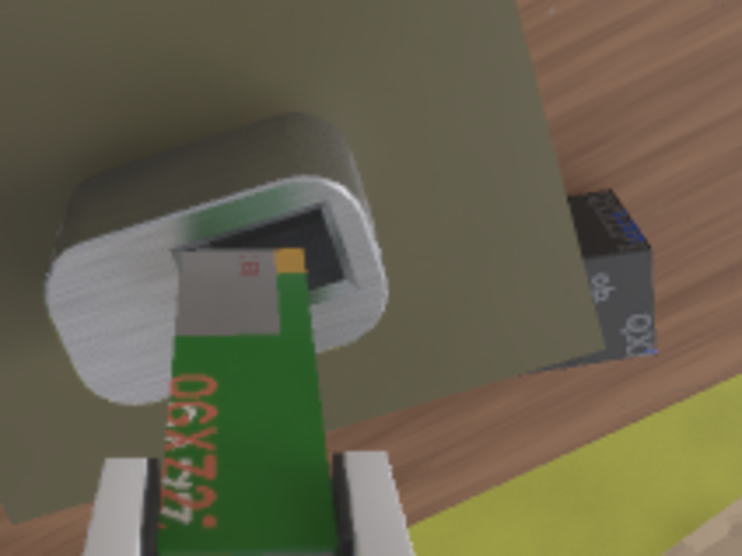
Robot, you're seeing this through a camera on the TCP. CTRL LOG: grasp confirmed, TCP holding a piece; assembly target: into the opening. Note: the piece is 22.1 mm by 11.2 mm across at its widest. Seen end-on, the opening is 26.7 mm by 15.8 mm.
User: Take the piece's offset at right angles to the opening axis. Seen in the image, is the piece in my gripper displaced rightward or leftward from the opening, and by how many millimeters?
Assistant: Leftward, 4.3 mm
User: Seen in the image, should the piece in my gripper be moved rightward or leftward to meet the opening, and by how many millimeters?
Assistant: Rightward, 4.3 mm
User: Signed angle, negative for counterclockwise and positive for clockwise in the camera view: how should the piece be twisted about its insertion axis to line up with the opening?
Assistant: -18°
